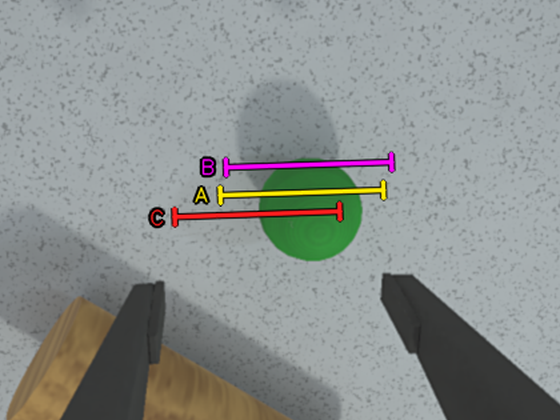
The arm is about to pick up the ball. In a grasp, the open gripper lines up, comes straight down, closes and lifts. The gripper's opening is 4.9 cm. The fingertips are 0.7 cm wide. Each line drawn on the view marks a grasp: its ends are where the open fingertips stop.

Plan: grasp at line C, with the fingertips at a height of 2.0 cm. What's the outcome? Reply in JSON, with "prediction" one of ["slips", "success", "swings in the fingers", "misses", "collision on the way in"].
{"prediction": "collision on the way in"}
